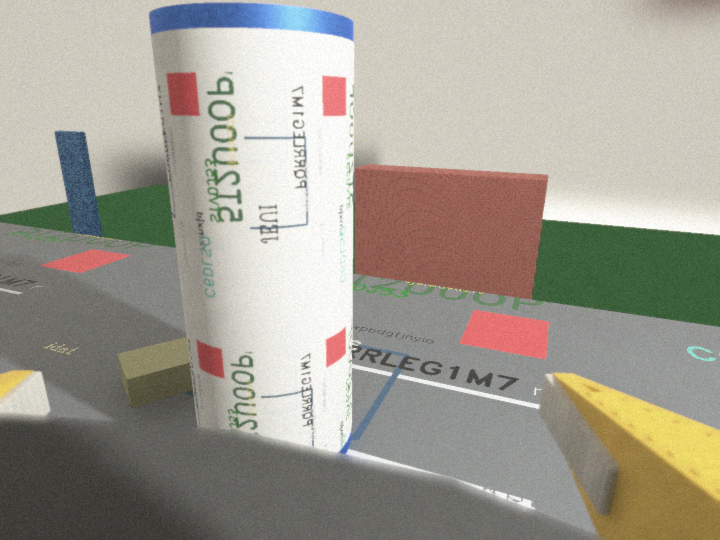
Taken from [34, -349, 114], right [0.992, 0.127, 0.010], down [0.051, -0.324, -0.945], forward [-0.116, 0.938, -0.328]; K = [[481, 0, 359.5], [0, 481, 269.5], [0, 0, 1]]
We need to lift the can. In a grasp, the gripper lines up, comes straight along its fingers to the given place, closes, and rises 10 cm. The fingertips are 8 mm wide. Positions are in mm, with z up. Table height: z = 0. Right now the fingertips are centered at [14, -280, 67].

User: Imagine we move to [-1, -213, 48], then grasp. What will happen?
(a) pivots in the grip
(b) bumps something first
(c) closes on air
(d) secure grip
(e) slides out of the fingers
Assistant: d

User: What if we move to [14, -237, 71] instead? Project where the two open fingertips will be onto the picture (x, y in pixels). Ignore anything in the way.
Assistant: [169, 280] and [504, 283]

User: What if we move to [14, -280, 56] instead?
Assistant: [59, 443] and [532, 445]
